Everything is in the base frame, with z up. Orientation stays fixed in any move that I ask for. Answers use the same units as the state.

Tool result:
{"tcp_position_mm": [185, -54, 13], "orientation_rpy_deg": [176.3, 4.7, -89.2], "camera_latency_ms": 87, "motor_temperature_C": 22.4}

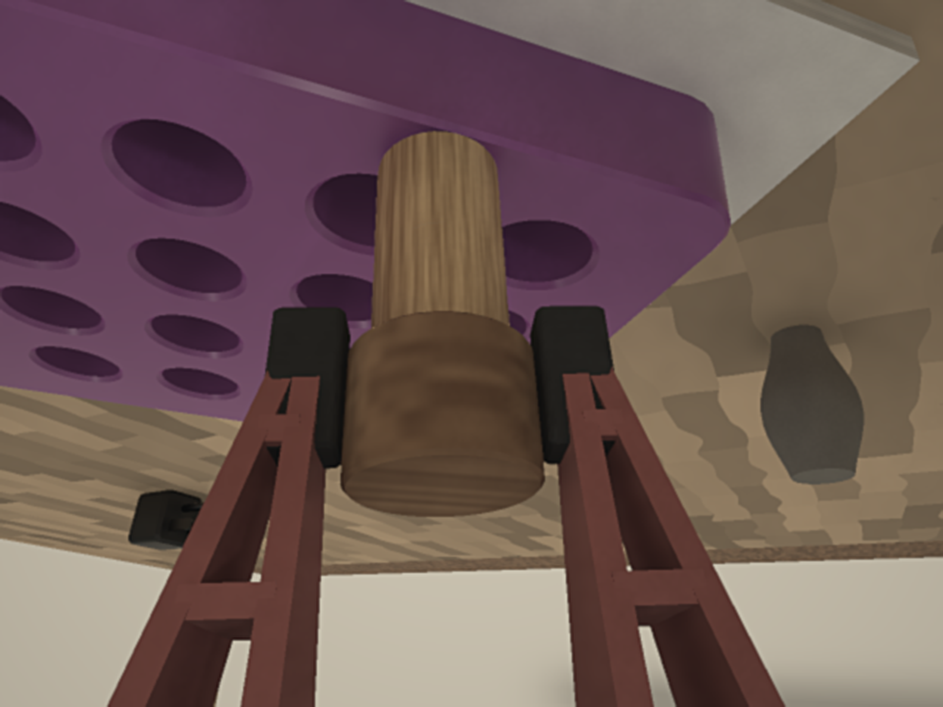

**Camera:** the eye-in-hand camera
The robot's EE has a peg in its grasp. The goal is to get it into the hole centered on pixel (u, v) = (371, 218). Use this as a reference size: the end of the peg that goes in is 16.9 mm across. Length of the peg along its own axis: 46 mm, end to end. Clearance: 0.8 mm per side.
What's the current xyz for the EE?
[185, -54, 13]
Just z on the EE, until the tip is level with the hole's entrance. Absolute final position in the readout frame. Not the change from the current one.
[185, -54, 12]
